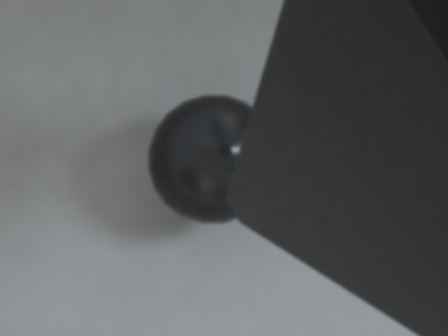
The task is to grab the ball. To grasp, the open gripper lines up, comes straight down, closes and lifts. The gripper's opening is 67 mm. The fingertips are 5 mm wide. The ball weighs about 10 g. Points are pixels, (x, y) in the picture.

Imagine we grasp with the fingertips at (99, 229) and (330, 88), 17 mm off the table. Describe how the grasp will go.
It's held firmly, and lifts cleanly.
